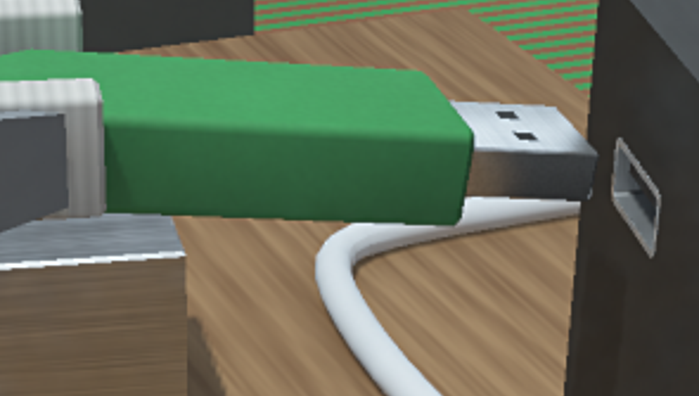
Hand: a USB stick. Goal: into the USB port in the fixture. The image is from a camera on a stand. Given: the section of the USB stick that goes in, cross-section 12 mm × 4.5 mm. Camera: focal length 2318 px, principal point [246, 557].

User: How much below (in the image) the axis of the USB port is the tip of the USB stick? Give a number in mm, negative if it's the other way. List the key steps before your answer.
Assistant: Tip at [572, 153], USB port at [635, 196]
Gap along the axis ≈ 4.5 mm
Pushed straight in, it lands at [622, 151]
Its miss has a component of 46.3 px up in the image
Scale that way ≈ 11.59 px/mm
Offset = 46.3 / 11.59 = 4.0 mm
So: -4.0

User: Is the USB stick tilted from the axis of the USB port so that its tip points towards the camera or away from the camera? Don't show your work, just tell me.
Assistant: Away

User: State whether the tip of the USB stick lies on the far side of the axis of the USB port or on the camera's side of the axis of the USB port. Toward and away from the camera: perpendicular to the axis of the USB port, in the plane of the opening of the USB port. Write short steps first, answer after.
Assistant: Tip at [572, 153], USB port at [635, 196]
Gap along the axis ≈ 4.5 mm
Pushed straight in, it lands at [622, 151]
Its miss has a component of 12.0 px away from the camera
Scale that way ≈ 3.28 px/mm
Offset = 12.0 / 3.28 = 3.7 mm
So: Far side

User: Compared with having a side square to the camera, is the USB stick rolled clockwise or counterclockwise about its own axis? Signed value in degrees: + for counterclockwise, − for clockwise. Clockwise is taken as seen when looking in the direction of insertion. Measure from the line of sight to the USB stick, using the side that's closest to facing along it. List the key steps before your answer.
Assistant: Across its tip, its midline runs from [568, 177] to [577, 129]
Square to the camera, that would run from [571, 179] to [574, 127]
So it's rolled about 20° clockwise
So: -20

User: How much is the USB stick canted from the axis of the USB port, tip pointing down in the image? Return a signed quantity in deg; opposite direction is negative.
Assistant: 5

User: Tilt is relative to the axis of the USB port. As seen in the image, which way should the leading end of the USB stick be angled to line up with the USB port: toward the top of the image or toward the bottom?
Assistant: top

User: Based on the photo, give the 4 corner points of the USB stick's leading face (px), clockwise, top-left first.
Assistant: [556, 105], [600, 153], [590, 203], [546, 153]

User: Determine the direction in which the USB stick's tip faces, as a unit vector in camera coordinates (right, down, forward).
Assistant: [0.97, 0.00, 0.24]

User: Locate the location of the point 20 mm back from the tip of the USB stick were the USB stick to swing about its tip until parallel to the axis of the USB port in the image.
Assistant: [348, 164]
